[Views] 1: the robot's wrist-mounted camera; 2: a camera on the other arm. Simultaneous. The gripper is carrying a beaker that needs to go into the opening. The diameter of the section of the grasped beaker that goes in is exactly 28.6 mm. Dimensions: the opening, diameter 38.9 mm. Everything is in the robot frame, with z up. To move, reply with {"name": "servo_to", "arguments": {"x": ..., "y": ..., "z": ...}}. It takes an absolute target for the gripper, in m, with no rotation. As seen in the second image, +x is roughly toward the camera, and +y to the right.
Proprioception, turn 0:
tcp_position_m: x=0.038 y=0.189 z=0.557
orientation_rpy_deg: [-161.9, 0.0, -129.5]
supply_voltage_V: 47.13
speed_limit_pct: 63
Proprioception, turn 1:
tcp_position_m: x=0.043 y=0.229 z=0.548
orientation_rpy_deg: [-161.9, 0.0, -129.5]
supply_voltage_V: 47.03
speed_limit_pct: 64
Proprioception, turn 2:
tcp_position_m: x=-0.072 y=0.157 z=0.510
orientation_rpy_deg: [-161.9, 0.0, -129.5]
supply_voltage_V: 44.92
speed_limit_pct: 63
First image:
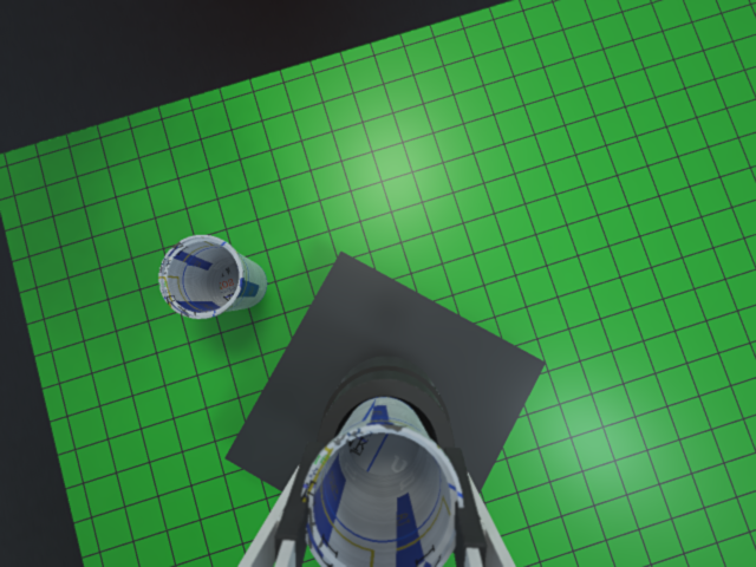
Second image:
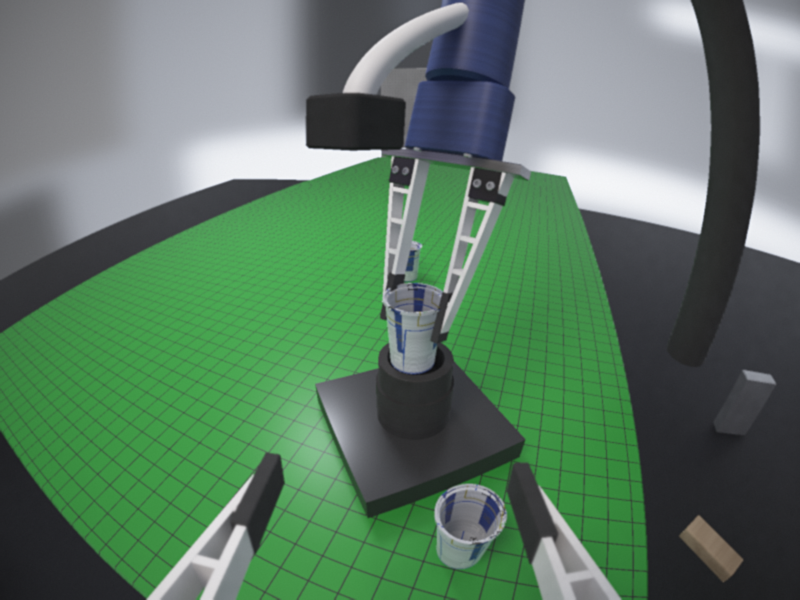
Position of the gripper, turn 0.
x=0.038 y=0.189 z=0.557

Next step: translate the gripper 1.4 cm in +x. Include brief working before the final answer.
Now at x=-0.072 y=0.157 z=0.510
Move by x=0.014 y=0.000 z=0.000
x: -0.072 + 0.014 = -0.058
y: 0.157 + 0.000 = 0.157
z: 0.510 + 0.000 = 0.510
=> {"name": "servo_to", "arguments": {"x": -0.058, "y": 0.157, "z": 0.510}}

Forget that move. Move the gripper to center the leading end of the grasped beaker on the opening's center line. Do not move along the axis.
{"name": "servo_to", "arguments": {"x": -0.076, "y": 0.159, "z": 0.510}}
